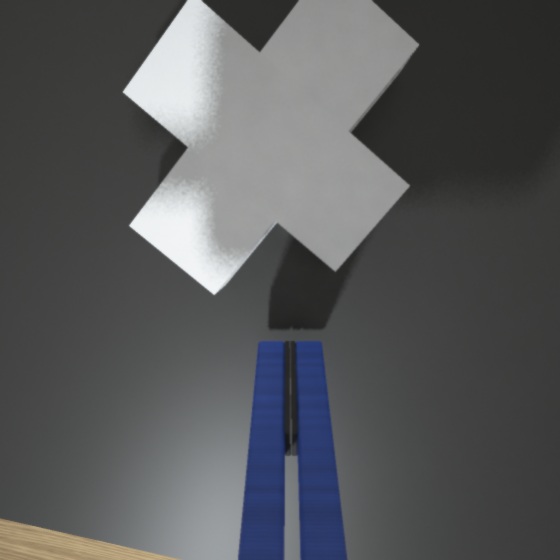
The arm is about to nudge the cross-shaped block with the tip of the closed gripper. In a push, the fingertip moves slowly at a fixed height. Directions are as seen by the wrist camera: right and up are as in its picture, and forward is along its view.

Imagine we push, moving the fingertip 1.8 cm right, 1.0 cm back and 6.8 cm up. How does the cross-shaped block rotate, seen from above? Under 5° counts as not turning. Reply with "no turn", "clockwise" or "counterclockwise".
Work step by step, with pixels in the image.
The push goes from (290, 352) to (355, 114).
In the image, it goes mostly up.
The center of mass is at (269, 147).
The push's line passes right of the center of mass.
Pushing up, right of the center of mass, turns it counterclockwise.
Answer: counterclockwise
